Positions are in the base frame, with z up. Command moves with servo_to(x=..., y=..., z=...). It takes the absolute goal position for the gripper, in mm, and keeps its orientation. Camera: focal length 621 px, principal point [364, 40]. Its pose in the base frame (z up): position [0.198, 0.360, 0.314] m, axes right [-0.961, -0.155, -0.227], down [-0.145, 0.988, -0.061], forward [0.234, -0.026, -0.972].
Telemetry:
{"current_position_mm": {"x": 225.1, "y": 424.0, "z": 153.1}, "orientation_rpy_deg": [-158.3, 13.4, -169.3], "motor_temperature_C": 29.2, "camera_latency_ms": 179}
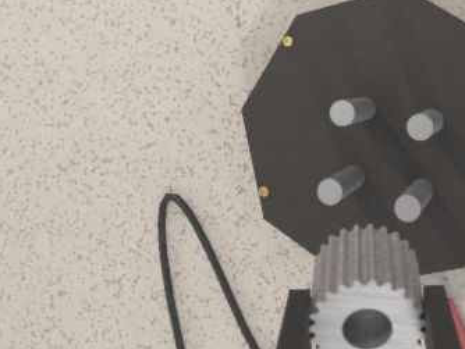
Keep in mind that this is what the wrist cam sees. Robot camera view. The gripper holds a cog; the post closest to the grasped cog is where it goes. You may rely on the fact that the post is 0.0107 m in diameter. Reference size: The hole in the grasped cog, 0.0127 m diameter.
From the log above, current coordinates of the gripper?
{"x": 225.1, "y": 424.0, "z": 153.1}
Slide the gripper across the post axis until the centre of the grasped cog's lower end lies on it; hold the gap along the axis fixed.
servo_to(x=225.4, y=421.7, z=153.1)
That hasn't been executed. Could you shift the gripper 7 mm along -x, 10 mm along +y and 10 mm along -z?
servo_to(x=218.1, y=434.0, z=143.1)
